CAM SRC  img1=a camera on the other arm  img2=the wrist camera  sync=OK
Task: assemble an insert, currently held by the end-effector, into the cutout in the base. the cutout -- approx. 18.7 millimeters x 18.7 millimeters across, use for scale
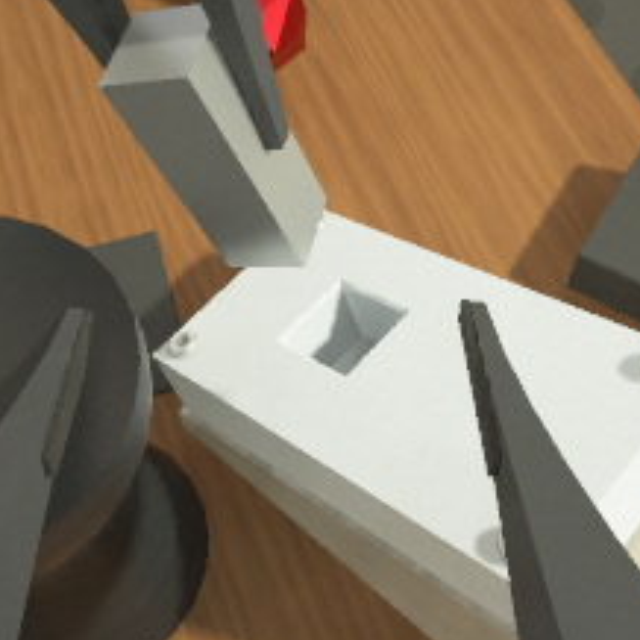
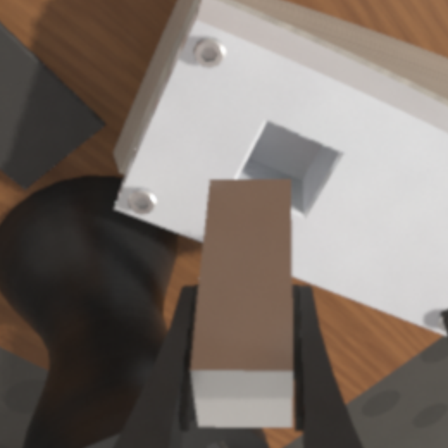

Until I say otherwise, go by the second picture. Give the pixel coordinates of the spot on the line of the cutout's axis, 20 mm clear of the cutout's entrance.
(287, 216)
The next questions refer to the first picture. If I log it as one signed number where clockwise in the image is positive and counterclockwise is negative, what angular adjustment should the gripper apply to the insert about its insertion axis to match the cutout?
25°
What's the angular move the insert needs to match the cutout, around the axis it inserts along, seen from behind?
25 degrees clockwise
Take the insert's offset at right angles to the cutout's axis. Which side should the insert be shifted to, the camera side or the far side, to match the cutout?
The camera side, 7.1 mm.
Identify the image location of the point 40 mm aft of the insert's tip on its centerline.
(183, 81)
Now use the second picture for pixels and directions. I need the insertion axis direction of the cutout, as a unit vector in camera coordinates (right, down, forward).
[0.00, -0.63, 0.78]
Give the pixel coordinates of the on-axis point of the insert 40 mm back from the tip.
(244, 362)
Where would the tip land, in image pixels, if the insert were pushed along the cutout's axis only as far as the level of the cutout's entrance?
(253, 158)
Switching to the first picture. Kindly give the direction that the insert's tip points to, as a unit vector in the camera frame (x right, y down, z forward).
[0.35, 0.53, 0.77]
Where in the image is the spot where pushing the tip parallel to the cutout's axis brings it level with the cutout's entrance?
(314, 313)
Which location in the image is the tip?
(278, 233)
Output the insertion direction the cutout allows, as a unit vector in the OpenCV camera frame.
[0.30, 0.66, 0.69]
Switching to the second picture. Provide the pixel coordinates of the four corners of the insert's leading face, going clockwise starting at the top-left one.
(209, 179), (291, 179), (290, 238), (213, 238)
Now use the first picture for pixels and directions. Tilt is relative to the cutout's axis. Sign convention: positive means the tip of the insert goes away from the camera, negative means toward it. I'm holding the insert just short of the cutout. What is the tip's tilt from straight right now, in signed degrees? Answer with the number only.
8
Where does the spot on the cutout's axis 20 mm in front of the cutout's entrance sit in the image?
(312, 256)
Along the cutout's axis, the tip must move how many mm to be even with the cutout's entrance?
22.9 mm
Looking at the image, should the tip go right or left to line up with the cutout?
right
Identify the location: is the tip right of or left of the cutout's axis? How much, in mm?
left, 4.3 mm
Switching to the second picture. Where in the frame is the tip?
(251, 210)
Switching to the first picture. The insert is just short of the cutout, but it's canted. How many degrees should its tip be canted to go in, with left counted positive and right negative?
+6°
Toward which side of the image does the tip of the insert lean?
Right
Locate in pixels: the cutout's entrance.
(342, 326)
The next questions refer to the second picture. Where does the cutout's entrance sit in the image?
(286, 170)
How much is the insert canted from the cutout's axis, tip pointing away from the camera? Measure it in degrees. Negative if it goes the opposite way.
-9
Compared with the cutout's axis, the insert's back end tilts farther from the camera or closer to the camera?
farther
